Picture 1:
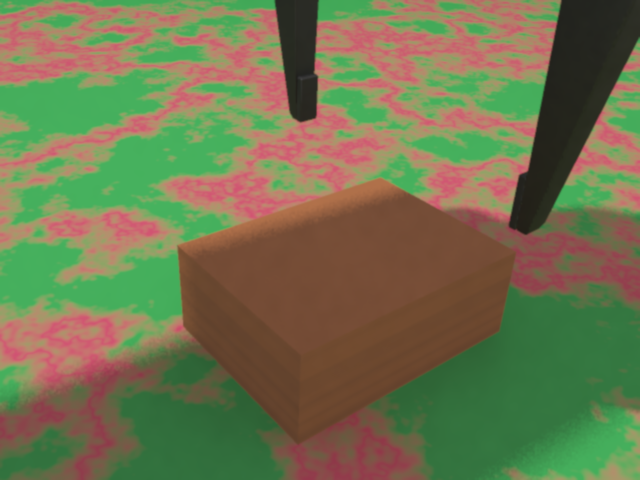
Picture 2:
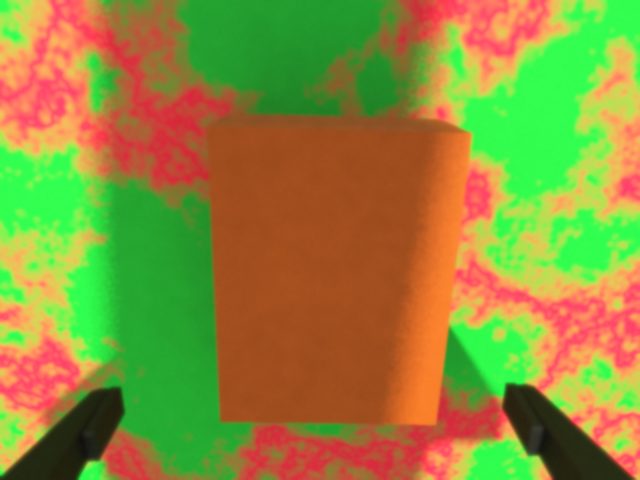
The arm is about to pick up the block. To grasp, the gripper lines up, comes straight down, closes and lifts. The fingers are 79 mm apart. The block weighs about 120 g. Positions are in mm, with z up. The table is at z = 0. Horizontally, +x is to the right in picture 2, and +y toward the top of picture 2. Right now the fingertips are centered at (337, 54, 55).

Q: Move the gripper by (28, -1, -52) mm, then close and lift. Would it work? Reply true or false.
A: false

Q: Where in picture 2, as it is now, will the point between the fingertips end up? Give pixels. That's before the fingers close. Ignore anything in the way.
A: (403, 293)

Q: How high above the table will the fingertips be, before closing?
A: 3 mm
